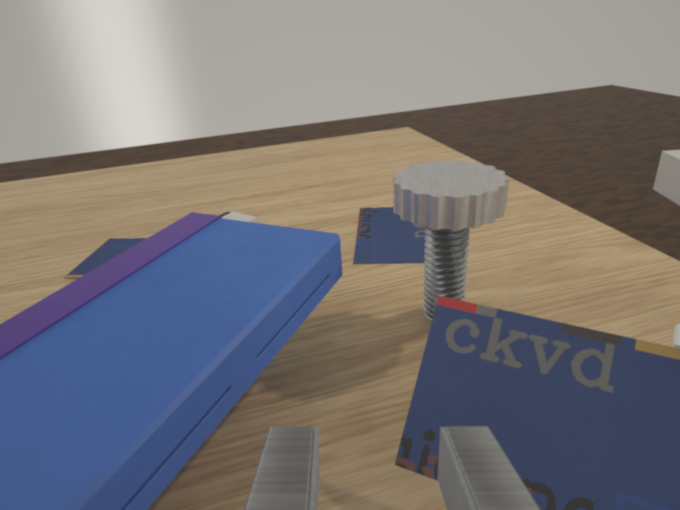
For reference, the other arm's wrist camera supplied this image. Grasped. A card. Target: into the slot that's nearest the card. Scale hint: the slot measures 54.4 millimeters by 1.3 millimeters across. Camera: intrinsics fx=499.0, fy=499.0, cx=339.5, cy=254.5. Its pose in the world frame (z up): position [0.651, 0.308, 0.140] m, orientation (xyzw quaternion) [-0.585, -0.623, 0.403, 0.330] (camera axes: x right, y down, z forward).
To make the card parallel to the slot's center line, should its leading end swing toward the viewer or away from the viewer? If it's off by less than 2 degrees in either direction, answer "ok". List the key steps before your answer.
Leading end at [417, 376]
50 mm back along its center line: [592, 427]
If it were straight, that would be at [593, 418]
The difference has a component of 0.4 px toward the viewer
At about 0.5 px/mm, that's 0.4 / 0.5 = 0.8 mm
Its rear end leans asin(0.8 / 50) = 1° that way, so its leading end points away from the viewer
Final answer: ok

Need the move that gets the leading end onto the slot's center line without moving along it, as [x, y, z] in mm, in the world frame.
[-7.6, 2.5, 9.7]

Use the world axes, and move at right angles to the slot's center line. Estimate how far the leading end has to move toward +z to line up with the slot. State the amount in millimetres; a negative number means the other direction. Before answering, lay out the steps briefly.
Move toward the bottom of the picture ≈ -12.6 mm, along [0.61, -0.20, -0.77]
Move away from the viewer ≈ -0.1 mm, along [-0.73, 0.24, -0.64]
z: -12.6 × -0.77 + -0.1 × -0.64 = 9.8 mm
Final answer: 9.8

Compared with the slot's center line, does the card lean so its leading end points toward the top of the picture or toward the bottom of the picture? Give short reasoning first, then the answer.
Leading end at [417, 376]
50 mm back along its center line: [592, 427]
If it were straight, that would be at [593, 418]
The difference has a component of 9.6 px toward the bottom of the picture
At about 3.72 px/mm, that's 9.6 / 3.72 = 2.6 mm
Its rear end leans asin(2.6 / 50) = 3° that way, so its leading end points toward the top of the picture
Final answer: Up

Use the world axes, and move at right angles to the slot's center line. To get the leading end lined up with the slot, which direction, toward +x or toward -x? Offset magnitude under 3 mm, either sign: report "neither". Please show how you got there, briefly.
Move toward the bottom of the picture ≈ -12.6 mm, along [0.61, -0.20, -0.77]
Move away from the viewer ≈ -0.1 mm, along [-0.73, 0.24, -0.64]
x: -12.6 × 0.61 + -0.1 × -0.73 = -7.6 mm
Final answer: -x

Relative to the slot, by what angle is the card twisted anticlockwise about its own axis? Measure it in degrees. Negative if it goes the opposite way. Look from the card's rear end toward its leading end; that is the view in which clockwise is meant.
44

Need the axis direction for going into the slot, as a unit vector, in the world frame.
[-0.31, -0.95, 0.00]
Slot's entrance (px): [297, 311]
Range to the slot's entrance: 17.9 cm
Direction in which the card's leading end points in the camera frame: [-0.90, -0.18, 0.40]
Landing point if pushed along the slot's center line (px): [289, 346]
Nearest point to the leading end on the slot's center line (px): [424, 337]
